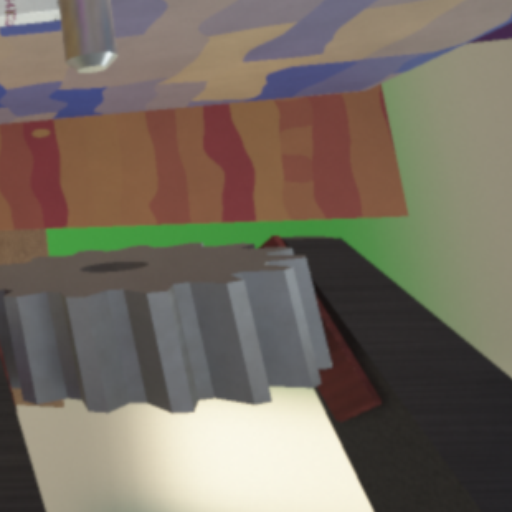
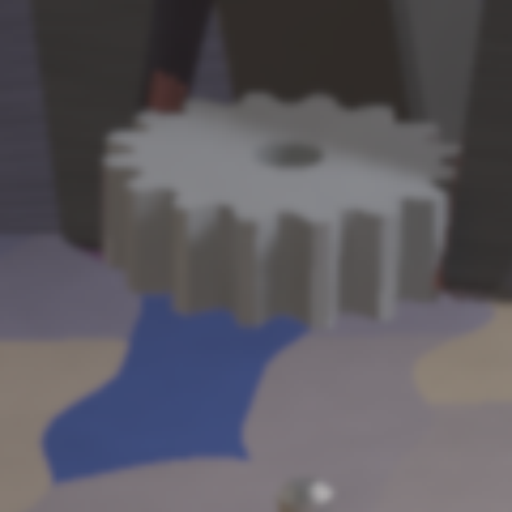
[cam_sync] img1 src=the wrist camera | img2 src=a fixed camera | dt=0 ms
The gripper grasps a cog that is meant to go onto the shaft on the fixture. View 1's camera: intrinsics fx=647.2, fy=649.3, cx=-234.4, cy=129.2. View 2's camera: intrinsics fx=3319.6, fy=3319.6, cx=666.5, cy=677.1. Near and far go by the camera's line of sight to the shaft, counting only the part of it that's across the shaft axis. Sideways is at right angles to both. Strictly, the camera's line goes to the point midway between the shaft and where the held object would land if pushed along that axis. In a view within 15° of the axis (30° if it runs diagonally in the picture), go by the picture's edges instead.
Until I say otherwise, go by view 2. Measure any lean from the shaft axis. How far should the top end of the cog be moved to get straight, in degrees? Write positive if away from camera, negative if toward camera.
+7°

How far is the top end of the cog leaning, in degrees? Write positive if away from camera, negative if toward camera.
-7°

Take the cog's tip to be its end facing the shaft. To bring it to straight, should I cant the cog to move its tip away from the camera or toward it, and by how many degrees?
Tip toward the camera, 7°

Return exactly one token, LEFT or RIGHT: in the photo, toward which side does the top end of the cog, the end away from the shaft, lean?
RIGHT

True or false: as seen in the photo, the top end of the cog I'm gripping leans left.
False

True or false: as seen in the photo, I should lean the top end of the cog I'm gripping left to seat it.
True
